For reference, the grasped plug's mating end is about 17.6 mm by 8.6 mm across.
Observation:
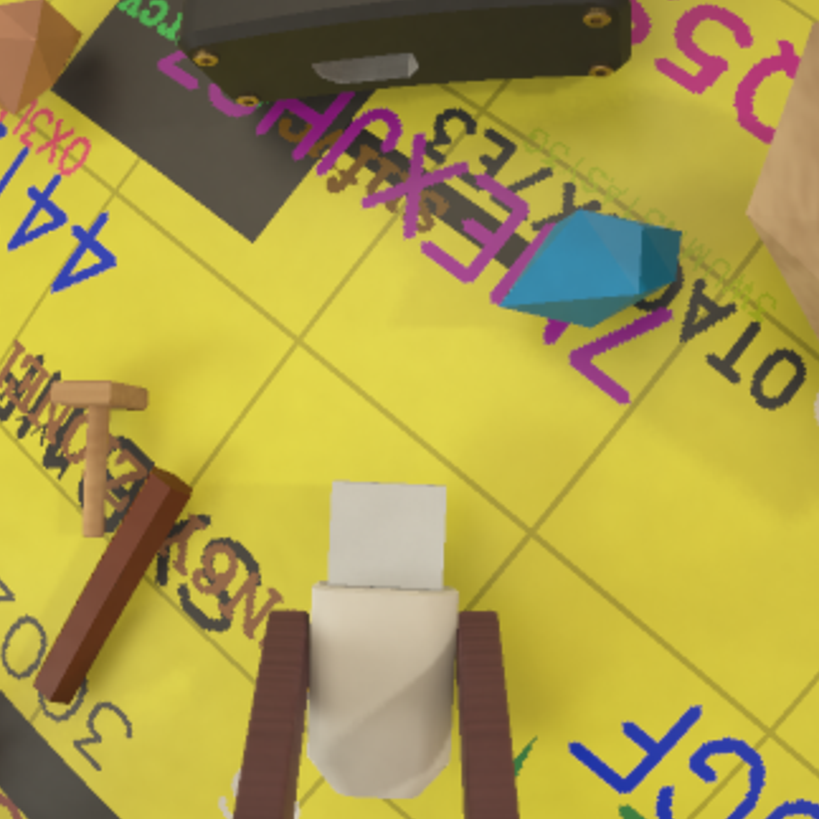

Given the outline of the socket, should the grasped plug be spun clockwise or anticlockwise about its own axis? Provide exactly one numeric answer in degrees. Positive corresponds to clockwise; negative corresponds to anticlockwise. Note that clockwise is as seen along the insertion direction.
-13

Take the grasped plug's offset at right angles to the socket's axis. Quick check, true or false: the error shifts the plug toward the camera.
True

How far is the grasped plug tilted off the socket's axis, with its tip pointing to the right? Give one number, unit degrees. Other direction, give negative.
2

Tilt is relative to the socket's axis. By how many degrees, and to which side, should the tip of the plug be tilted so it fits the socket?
2° to the left
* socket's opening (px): (367, 69)
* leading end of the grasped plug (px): (390, 483)
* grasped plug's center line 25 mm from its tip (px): (383, 640)
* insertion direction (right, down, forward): [0.02, -1.00, 0.01]
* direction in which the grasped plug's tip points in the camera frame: [0.04, -1.00, 0.02]
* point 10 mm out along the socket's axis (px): (365, 119)
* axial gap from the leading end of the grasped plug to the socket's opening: 73 mm
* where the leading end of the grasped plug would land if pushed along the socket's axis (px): (399, 60)
